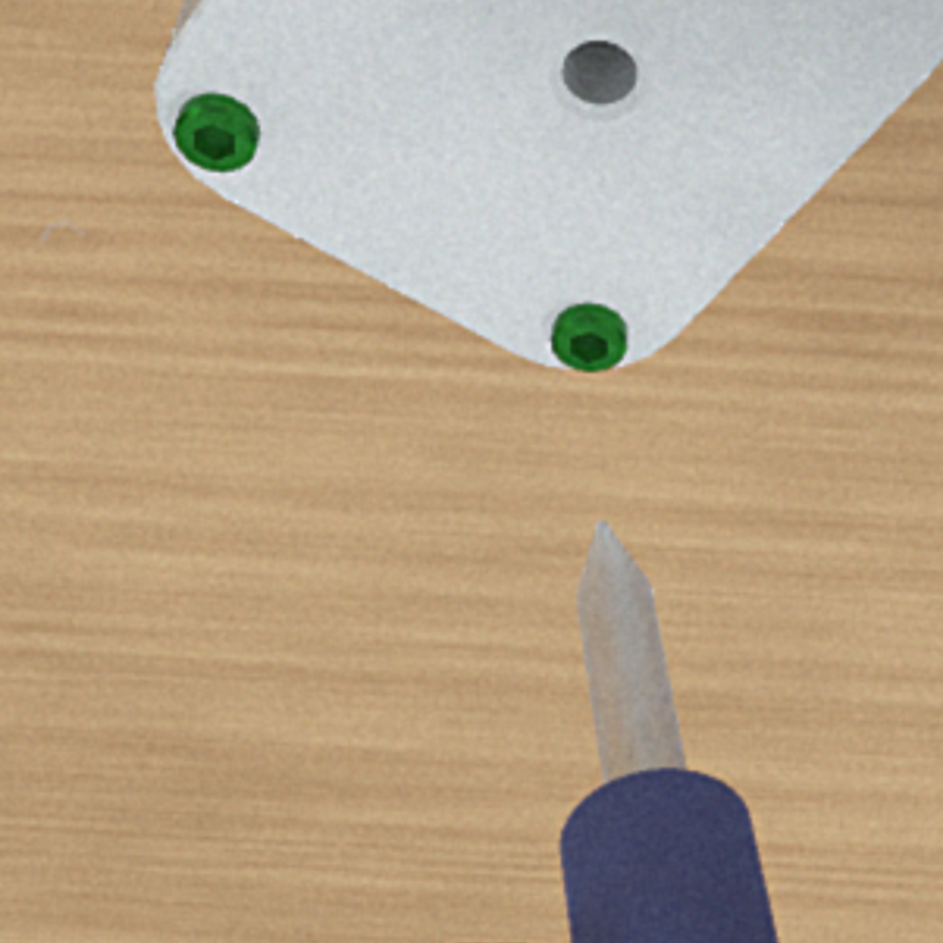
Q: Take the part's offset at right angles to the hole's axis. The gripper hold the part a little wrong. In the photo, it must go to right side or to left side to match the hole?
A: Left side
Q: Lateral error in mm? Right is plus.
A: 2.3 mm
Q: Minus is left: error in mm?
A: 2.3 mm
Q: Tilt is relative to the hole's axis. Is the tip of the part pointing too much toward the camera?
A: No
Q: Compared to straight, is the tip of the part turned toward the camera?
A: No
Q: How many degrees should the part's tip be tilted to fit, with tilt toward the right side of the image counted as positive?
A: 8.5°
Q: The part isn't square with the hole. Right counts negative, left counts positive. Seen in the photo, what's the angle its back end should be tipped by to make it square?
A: 8.5°
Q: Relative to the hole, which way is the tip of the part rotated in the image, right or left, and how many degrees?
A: Left, 8.5 degrees
